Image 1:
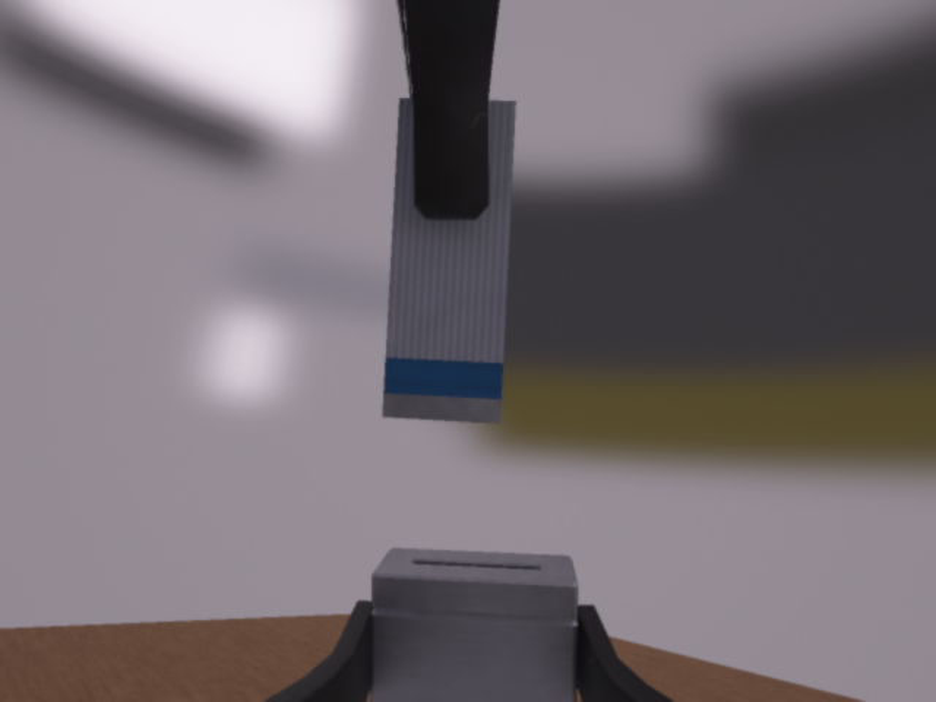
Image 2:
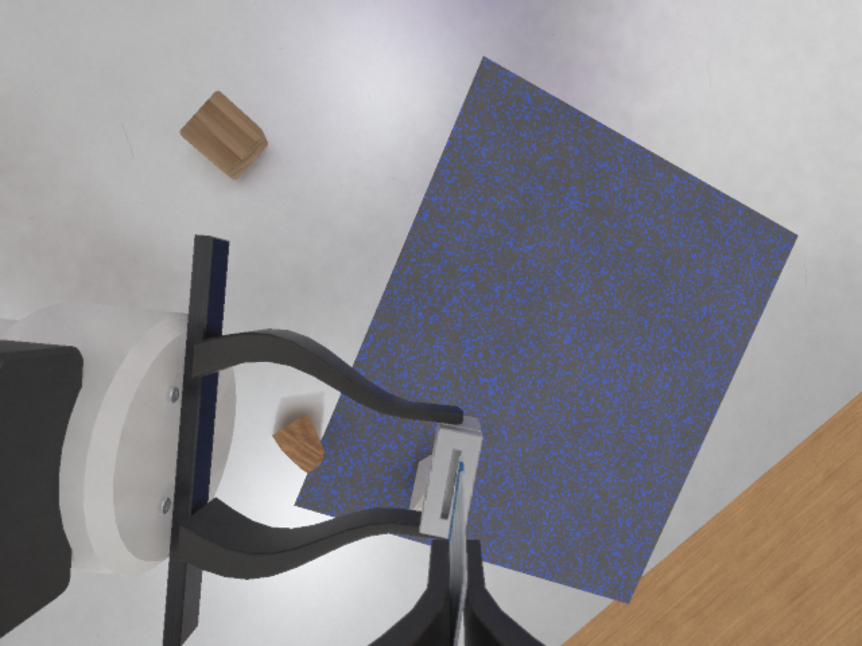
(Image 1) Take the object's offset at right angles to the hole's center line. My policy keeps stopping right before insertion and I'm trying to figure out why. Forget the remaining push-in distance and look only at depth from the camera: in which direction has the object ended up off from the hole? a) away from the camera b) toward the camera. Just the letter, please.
a
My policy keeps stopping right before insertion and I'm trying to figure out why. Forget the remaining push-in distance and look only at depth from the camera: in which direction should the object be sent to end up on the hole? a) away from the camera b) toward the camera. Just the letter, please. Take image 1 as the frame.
b
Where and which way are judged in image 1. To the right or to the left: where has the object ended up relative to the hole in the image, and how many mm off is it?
To the left, 6 mm
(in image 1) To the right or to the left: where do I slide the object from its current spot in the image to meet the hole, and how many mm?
To the right, 6 mm
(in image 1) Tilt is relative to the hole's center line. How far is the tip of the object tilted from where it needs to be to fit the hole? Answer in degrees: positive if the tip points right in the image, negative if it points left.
-2°
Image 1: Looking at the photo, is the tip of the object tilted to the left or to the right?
To the left.
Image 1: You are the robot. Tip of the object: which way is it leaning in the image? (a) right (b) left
b
